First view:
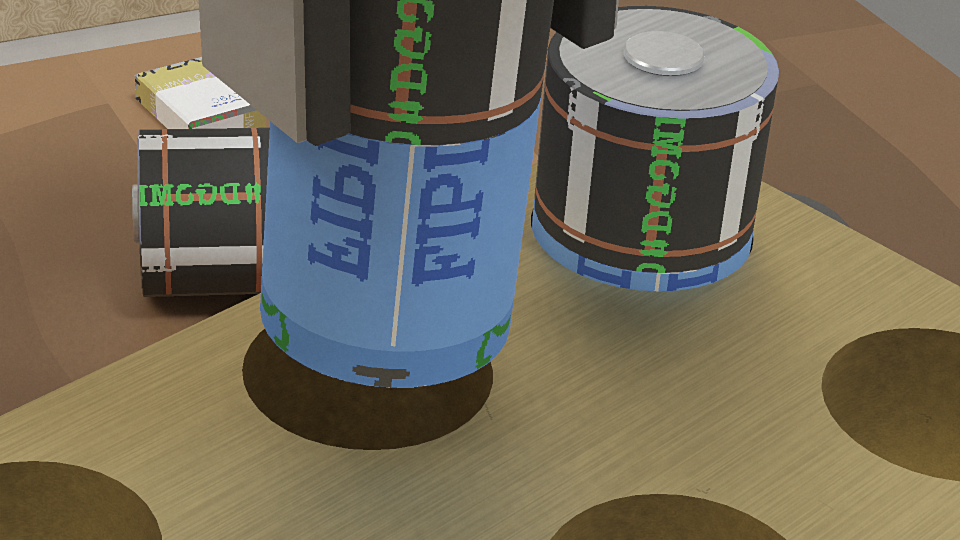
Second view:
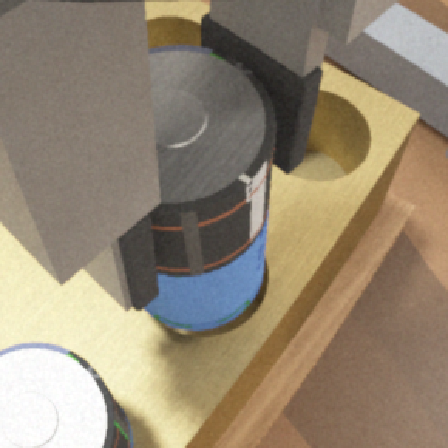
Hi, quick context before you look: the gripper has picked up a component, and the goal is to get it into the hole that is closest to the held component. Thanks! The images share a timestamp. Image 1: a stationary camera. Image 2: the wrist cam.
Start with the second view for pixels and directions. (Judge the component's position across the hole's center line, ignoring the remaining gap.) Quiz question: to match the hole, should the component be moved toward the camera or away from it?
Away from it
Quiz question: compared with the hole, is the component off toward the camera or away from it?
Toward it
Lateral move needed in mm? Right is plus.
1.8 mm
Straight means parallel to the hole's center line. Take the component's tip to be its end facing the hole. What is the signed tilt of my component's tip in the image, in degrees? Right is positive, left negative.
2°
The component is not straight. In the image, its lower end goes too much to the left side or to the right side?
right
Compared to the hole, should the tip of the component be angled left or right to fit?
Left.
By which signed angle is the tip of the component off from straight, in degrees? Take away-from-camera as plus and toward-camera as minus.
+2°
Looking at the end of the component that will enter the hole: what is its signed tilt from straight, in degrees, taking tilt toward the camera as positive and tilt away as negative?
-2°
